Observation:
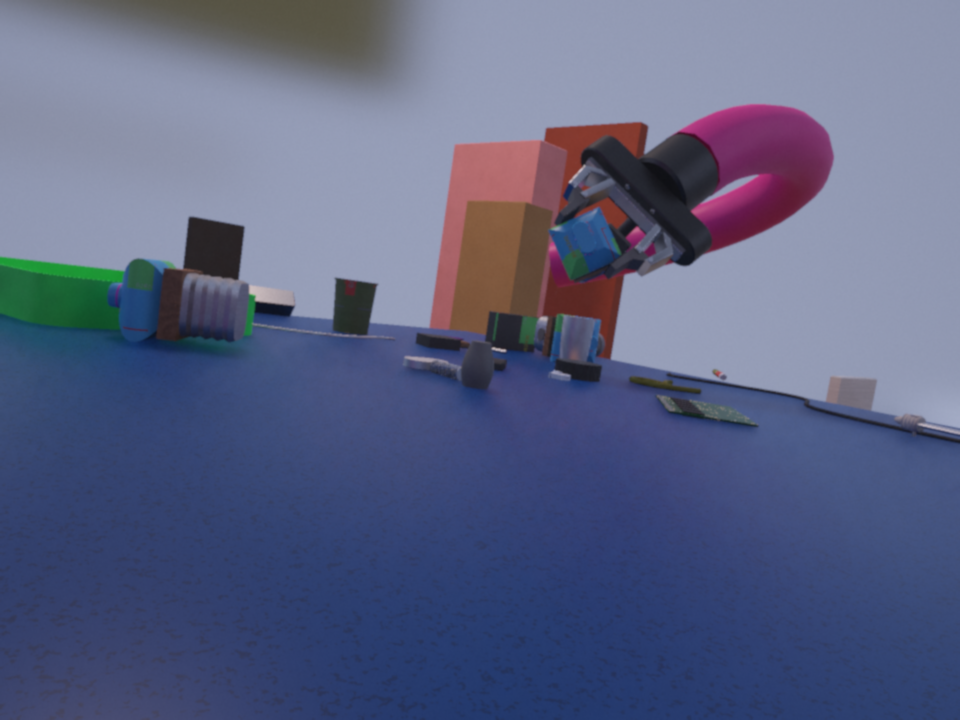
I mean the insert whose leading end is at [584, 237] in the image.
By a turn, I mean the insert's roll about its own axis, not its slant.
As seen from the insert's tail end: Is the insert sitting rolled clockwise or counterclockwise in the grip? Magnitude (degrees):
19.3 degrees counterclockwise

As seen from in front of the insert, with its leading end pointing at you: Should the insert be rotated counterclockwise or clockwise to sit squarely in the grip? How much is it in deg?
19.3 degrees counterclockwise
